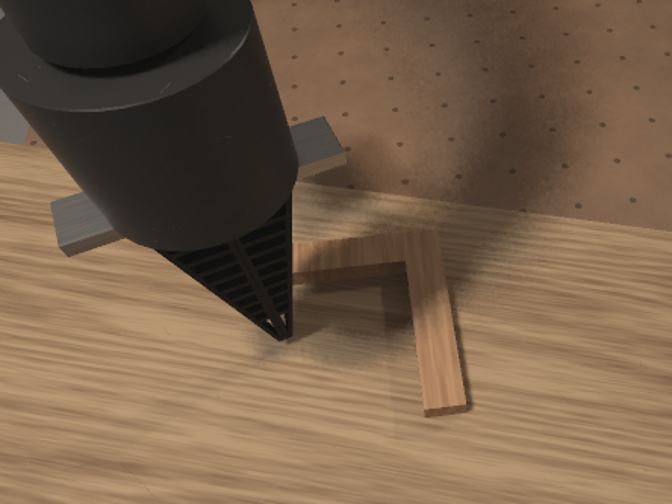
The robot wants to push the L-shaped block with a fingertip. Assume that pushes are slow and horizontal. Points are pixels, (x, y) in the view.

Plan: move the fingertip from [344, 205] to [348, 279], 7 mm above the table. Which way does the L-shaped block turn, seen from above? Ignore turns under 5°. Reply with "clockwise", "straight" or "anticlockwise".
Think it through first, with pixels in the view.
In the view, it goes mostly down.
The center of mass is at [384, 291].
The push's line passes left of the center of mass.
Pushing down, left of the center of mass, turns it counterclockwise.
Answer: anticlockwise
